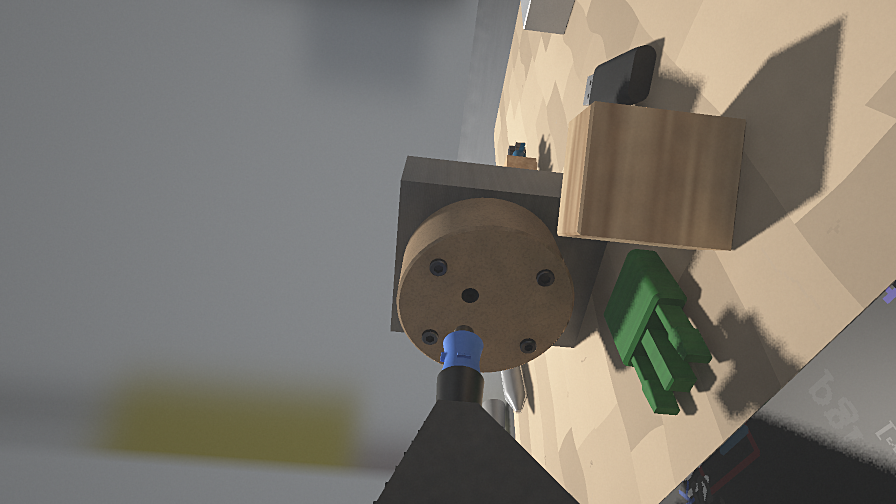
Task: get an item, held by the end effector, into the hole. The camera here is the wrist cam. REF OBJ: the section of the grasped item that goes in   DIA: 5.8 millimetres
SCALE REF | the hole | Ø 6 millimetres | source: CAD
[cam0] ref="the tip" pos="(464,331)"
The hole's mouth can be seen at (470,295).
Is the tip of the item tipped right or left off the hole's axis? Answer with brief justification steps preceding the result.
Tip at (464,331)
20 mm back along its center line: (459,388)
If it were straight, that would be at (466,382)
The difference has a component of 7.2 px left
At about 3.96 px/mm, that's 7.2 / 3.96 = 1.8 mm
Its back end leans asin(1.8 / 20) = 5° that way, so its tip points right
Answer: Right

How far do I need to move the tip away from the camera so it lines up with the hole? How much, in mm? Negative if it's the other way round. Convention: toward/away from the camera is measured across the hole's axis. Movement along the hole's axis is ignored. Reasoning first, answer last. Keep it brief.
Tip at (464,331), hole at (470,295)
Gap along the axis ≈ 23.1 mm
Pushed straight in, it lands at (462,288)
Its miss has a component of 7.6 px toward the camera
Scale that way ≈ 2.5 px/mm
Offset = 7.6 / 2.5 = 3.0 mm
Answer: 3.0

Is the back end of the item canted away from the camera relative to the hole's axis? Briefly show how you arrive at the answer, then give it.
If it were straight, the item would be seen about 38° from end-on
It's seen about 46° from end-on
Its back end leans 46 - 38 = 8° away from the camera, so its tip points toward the camera
Answer: Yes

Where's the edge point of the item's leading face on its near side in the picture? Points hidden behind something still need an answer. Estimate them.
(463,324)

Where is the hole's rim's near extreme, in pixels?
(469,288)

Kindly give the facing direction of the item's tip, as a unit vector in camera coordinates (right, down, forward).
[0.08, -0.58, 0.81]
